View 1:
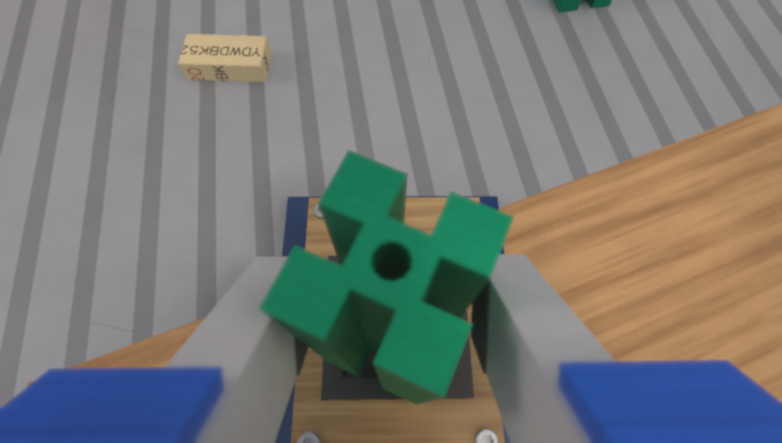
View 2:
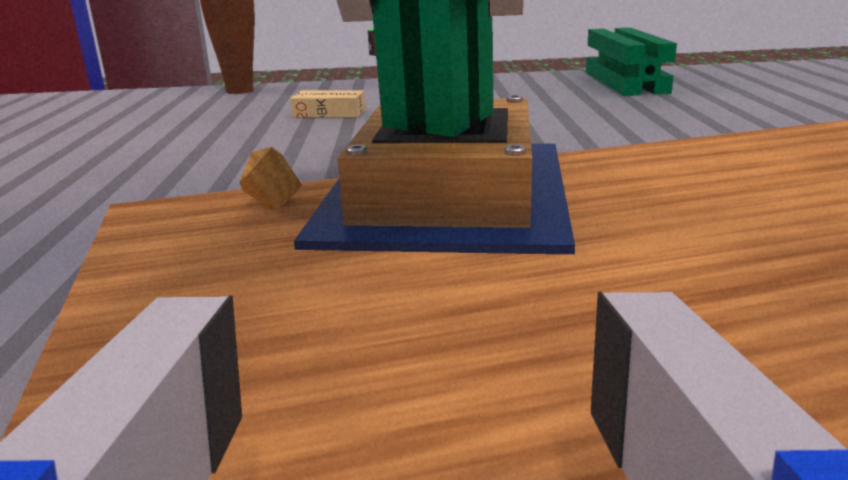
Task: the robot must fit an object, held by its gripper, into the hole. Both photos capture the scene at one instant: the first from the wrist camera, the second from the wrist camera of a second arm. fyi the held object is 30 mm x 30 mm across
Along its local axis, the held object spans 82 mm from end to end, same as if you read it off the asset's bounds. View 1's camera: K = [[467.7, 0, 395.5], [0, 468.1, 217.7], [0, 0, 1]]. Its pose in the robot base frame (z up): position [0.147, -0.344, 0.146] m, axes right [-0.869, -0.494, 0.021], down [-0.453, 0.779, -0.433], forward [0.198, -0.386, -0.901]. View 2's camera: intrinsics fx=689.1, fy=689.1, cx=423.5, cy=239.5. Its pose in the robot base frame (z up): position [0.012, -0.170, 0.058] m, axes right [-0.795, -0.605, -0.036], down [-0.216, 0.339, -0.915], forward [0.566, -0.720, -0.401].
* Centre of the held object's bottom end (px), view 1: x=391, y=337
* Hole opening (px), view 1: x=396, y=322
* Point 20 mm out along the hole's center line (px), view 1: x=398, y=306
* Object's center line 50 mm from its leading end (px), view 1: x=391, y=304
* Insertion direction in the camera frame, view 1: [-0.02, 0.43, 0.90]
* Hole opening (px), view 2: x=444, y=122
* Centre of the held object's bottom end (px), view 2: x=438, y=119
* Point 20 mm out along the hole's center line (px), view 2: x=443, y=68
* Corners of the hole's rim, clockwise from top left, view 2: x=410, y=113, x=486, y=113, x=483, y=133, x=398, y=133
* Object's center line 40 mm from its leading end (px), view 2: x=433, y=6
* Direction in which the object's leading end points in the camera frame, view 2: [0.06, 0.89, 0.45]
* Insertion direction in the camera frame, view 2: [0.04, 0.92, 0.40]
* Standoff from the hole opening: 2.5 mm
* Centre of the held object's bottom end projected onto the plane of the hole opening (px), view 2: x=438, y=126
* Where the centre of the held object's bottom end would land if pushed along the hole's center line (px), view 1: x=391, y=338

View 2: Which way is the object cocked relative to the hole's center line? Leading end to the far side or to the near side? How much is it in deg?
Far side, 3°

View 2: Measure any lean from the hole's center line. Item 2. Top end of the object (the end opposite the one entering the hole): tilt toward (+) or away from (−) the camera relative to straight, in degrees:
3°

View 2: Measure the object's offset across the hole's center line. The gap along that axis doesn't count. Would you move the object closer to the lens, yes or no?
No

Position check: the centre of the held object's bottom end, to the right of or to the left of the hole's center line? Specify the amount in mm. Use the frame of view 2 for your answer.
Left, 2.2 mm

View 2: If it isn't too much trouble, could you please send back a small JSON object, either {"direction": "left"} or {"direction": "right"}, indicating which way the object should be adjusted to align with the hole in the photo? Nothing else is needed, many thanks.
{"direction": "right"}

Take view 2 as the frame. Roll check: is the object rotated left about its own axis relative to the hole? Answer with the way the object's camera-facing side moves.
Yes

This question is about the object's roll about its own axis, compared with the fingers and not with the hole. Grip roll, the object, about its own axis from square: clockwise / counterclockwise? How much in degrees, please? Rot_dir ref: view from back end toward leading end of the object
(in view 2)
Clockwise, 25°

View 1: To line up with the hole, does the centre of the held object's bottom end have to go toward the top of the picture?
Yes

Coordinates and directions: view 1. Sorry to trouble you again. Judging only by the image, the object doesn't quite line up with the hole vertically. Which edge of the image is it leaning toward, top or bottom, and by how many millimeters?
Bottom, 5.4 mm

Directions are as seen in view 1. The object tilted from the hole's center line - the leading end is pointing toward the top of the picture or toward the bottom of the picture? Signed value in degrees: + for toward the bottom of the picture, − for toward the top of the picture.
-3
